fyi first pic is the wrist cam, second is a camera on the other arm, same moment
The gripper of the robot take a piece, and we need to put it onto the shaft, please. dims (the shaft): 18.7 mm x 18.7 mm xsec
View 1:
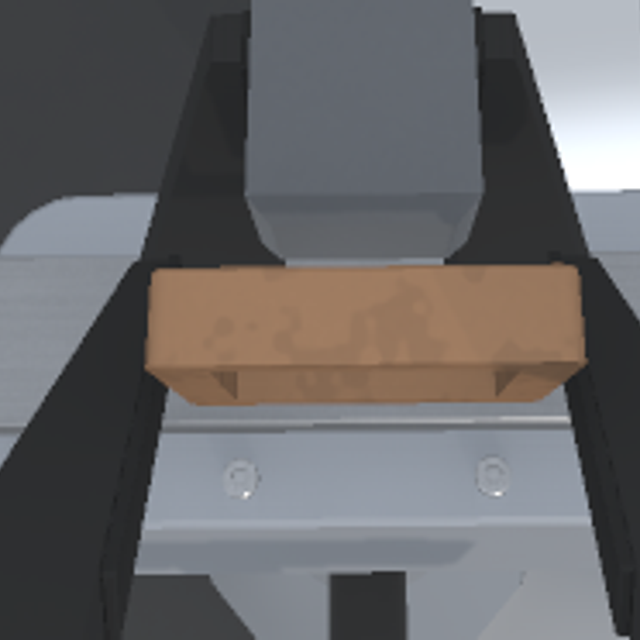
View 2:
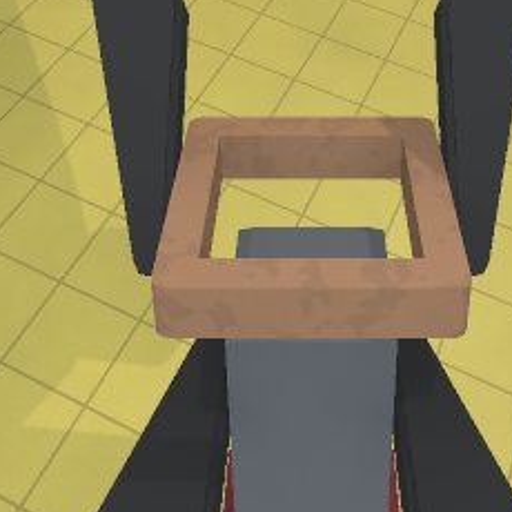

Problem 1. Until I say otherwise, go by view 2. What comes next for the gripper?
It's lined up and straight, so slide it straight on.
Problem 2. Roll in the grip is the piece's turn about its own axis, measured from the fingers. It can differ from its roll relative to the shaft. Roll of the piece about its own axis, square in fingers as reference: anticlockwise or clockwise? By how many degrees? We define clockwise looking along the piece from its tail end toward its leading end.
0 degrees
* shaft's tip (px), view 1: (364, 243)
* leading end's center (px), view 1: (365, 299)
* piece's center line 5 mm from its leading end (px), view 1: (365, 365)
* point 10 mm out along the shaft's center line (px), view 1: (365, 372)
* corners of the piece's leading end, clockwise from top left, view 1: (148, 267), (581, 263), (533, 324), (196, 327)
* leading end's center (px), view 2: (311, 237)
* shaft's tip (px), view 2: (311, 267)
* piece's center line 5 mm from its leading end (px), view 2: (311, 201)
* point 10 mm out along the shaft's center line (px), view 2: (311, 197)
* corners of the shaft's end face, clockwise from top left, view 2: (252, 227), (370, 227), (378, 314), (243, 314)
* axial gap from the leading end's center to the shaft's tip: 4.5 mm
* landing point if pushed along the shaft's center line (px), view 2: (311, 267)
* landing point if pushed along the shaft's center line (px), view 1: (364, 243)
